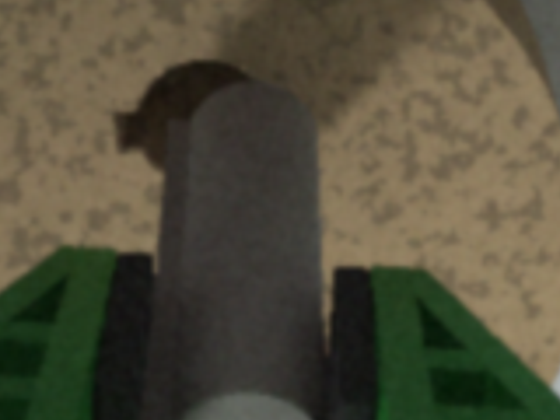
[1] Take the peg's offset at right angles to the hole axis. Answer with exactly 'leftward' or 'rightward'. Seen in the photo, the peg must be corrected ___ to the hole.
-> leftward
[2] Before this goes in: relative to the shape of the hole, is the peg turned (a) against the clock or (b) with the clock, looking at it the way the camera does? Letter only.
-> b
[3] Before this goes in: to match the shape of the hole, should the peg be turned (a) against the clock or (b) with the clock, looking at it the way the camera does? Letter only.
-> a
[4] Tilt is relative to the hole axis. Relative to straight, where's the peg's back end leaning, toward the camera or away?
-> It's leaning away from the camera.
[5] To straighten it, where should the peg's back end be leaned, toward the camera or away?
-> It should be leaned toward the camera.
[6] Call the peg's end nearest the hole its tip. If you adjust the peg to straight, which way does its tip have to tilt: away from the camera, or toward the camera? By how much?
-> Away from the camera, 5.7 degrees
